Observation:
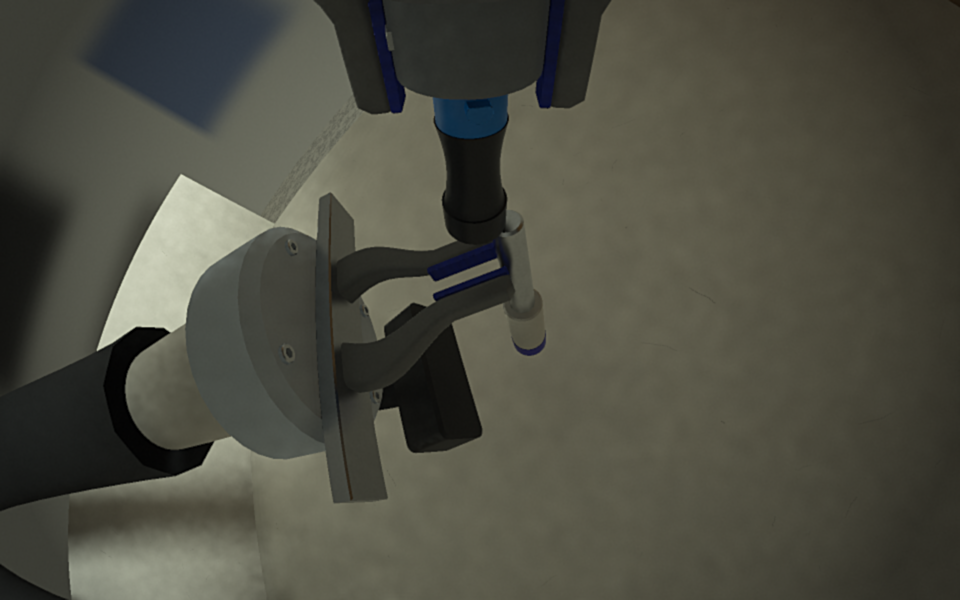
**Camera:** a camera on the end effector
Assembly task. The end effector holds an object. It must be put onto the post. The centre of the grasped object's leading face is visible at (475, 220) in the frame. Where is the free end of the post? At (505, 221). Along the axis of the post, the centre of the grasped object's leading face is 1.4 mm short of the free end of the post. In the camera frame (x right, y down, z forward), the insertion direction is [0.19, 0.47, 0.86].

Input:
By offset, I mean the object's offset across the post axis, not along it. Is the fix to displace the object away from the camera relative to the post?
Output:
No
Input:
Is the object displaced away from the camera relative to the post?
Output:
Yes
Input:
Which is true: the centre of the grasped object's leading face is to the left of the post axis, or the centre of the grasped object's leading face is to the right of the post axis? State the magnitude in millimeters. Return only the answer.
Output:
Left, 7.0 mm
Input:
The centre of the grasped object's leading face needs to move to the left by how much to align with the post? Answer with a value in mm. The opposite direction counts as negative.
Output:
-7.0
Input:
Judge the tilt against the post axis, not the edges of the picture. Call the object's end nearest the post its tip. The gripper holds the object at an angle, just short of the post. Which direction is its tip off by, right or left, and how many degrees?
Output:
Left, 10 degrees
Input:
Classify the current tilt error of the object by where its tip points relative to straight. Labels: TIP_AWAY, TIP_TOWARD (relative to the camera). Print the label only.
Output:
TIP_AWAY
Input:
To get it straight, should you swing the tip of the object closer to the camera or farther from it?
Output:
closer
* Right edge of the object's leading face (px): (504, 216)
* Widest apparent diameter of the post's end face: 30 px
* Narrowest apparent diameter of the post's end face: 22 px
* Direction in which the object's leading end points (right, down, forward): [0.01, 0.44, 0.90]
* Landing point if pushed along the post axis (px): (476, 224)
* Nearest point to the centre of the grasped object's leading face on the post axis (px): (504, 217)
